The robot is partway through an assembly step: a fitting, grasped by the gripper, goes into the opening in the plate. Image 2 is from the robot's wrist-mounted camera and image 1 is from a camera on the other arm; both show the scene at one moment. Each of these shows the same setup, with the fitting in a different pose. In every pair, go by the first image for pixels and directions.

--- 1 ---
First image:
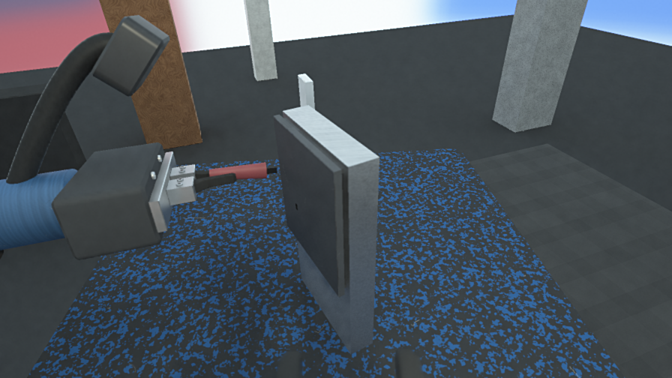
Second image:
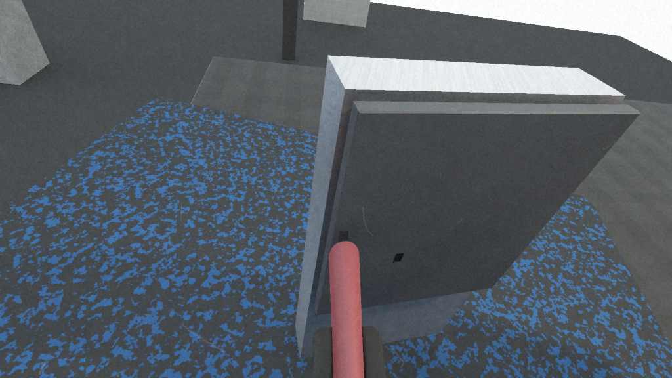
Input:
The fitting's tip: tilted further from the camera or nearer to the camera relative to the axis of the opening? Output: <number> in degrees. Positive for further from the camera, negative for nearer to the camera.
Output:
-7.8
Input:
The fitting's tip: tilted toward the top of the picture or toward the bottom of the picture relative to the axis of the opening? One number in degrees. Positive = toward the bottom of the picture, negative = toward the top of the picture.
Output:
12.1
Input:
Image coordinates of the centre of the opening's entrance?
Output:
[296, 206]
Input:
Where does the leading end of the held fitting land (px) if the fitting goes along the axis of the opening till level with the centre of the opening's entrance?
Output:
[280, 168]
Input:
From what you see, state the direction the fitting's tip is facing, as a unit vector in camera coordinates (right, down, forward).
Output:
[0.96, -0.09, 0.26]

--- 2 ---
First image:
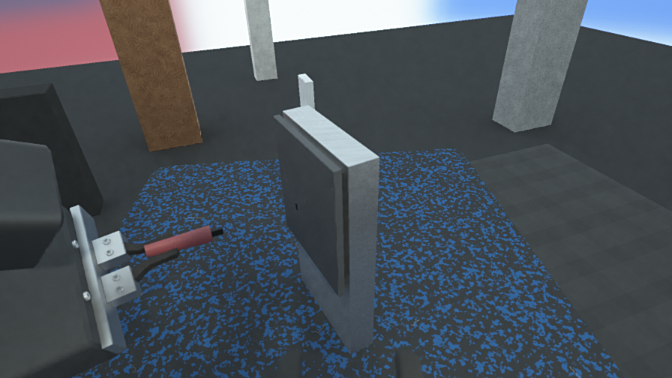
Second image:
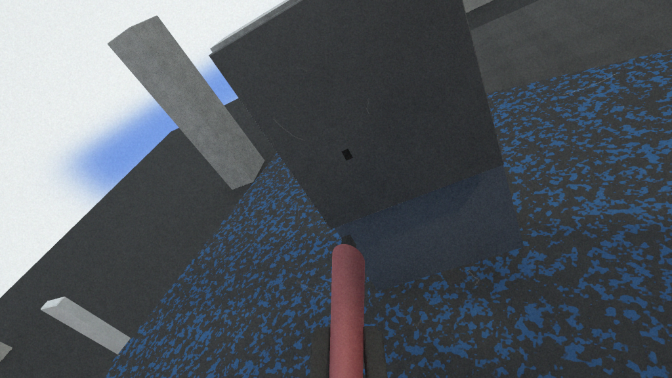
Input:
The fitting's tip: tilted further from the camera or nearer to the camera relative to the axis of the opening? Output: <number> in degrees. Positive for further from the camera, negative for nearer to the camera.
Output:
1.2
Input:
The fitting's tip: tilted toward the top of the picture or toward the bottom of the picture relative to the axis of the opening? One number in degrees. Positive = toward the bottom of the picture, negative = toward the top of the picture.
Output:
3.1
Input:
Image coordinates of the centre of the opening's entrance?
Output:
[296, 206]
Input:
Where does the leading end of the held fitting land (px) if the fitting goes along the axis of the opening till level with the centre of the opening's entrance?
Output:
[296, 205]
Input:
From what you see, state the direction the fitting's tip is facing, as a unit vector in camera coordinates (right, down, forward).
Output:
[0.88, -0.24, 0.41]

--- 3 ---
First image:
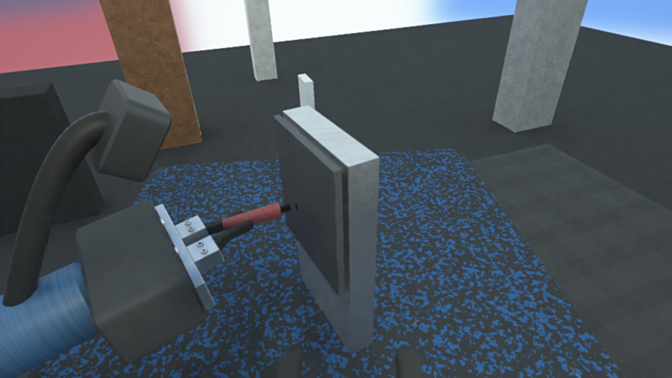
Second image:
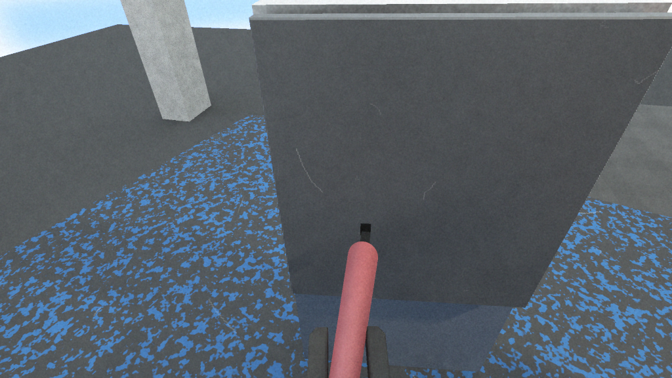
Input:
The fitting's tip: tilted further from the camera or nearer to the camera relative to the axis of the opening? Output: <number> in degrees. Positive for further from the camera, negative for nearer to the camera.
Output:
-4.5
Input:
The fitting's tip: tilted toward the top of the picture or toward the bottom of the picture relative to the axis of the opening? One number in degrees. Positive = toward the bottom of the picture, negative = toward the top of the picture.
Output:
3.4
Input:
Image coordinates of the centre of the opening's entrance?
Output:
[296, 206]
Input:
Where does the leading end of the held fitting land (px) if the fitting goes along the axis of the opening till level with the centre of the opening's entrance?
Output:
[296, 204]
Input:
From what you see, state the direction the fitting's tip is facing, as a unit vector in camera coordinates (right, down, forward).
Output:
[0.92, -0.24, 0.31]
